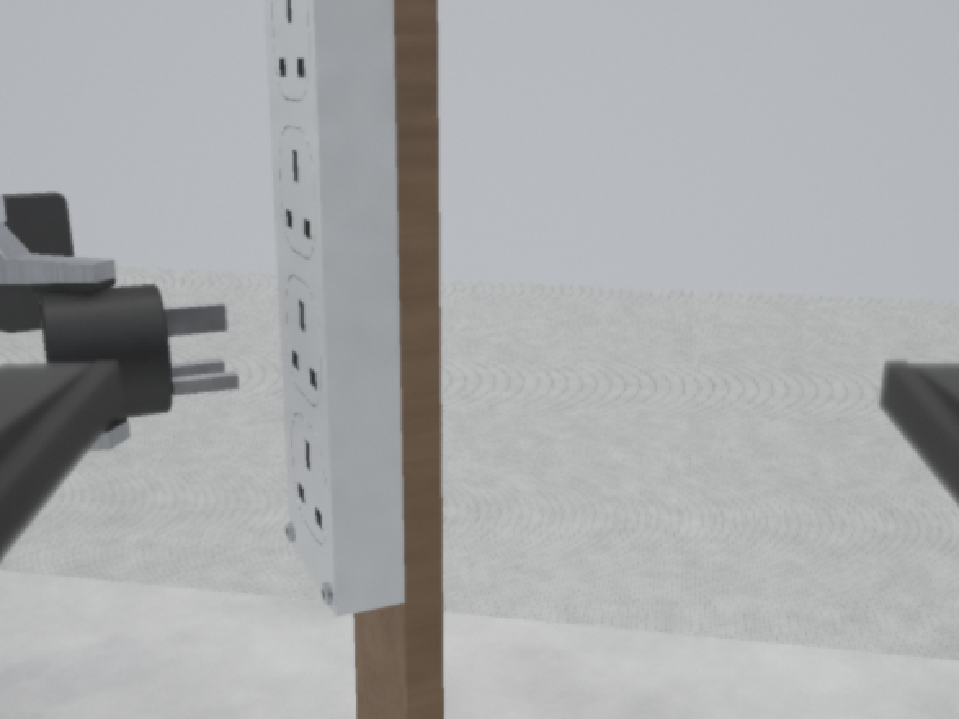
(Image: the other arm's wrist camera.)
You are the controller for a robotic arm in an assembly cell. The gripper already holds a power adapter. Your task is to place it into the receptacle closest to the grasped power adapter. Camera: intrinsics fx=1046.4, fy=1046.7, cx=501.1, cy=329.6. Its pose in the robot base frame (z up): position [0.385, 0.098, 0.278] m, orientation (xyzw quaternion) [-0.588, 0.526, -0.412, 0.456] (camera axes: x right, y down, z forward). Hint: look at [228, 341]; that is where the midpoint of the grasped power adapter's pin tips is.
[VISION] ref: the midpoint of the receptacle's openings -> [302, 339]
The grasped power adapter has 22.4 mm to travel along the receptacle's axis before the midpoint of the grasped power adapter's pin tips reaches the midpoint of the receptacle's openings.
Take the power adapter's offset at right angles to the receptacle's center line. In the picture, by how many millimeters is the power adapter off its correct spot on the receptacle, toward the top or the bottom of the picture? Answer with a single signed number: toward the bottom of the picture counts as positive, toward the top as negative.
-1.7 mm
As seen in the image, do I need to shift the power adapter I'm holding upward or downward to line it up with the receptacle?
downward
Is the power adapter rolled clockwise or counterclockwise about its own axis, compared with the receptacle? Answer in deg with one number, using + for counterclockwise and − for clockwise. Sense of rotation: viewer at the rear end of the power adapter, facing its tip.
5
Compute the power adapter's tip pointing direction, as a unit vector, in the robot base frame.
[0.51, -0.86, 0.00]
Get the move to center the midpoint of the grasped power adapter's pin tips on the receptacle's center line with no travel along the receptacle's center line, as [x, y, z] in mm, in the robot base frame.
[-0.4, -0.2, -1.6]
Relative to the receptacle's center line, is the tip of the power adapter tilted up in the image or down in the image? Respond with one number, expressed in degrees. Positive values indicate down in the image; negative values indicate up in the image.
0
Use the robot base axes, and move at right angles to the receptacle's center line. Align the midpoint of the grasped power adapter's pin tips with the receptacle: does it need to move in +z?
no
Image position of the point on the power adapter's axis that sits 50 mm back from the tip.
[46, 359]
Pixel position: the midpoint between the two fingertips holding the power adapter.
[112, 354]
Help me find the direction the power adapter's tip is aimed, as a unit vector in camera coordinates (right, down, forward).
[0.91, -0.10, 0.41]
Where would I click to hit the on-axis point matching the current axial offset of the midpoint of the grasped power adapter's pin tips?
[228, 347]
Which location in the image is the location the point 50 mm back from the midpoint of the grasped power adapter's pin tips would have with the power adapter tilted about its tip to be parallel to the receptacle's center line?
[46, 359]
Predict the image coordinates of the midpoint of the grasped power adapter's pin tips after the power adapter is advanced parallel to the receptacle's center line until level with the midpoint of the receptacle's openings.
[302, 334]
